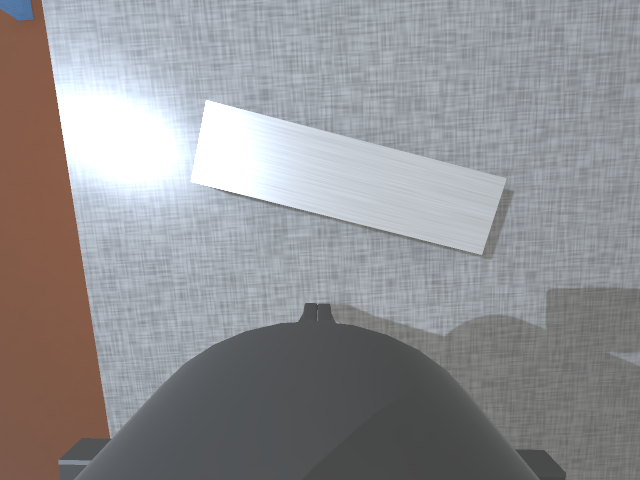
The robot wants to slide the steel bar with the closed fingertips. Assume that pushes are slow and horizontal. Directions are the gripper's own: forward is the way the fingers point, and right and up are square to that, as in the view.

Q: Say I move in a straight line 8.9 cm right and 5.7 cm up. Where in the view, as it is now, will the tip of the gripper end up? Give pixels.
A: [474, 219]

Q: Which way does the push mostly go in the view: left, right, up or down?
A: right

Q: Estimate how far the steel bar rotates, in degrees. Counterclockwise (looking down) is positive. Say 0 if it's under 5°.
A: 12

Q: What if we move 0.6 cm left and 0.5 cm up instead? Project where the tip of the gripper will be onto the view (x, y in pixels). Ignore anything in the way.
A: [307, 302]

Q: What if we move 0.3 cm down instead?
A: [317, 315]
